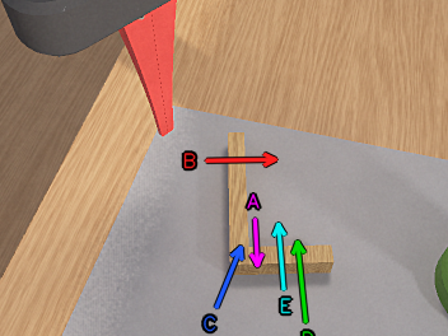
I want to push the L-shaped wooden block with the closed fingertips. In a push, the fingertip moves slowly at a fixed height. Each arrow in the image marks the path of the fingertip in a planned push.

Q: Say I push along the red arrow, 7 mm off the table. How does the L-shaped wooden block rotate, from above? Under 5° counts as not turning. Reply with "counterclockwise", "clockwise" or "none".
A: clockwise

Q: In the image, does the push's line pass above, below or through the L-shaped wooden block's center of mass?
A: Above it

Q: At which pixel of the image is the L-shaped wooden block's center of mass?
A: [254, 217]

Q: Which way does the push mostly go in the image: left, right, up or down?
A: right

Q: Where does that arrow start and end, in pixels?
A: From [207, 160] to [275, 159]
